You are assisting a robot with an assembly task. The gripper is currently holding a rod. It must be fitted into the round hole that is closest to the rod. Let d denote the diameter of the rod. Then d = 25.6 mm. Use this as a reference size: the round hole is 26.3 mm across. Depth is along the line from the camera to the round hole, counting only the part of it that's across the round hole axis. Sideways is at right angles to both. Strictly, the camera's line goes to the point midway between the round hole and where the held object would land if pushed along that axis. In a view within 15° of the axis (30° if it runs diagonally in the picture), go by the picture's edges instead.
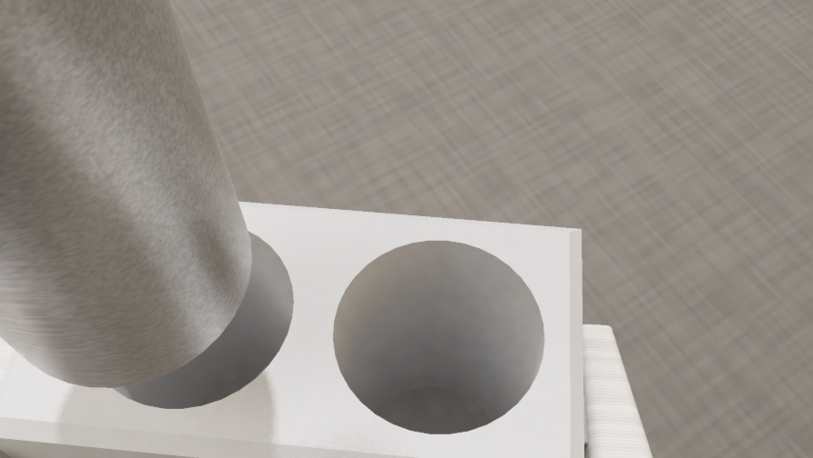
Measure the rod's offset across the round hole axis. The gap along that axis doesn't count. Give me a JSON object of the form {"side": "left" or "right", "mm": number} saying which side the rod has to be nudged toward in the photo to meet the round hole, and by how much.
{"side": "right", "mm": 4}
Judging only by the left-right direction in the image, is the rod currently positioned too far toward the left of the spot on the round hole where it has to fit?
Yes
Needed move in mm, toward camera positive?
-4 mm
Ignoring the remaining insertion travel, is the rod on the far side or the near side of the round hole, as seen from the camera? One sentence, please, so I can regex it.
It is on the near side.
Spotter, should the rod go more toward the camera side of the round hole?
No
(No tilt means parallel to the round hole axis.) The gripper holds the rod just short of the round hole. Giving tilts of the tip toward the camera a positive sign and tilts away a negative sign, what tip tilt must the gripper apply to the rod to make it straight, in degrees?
+2°
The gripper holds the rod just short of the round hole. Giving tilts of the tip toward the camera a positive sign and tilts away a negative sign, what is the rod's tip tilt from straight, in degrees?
-2°
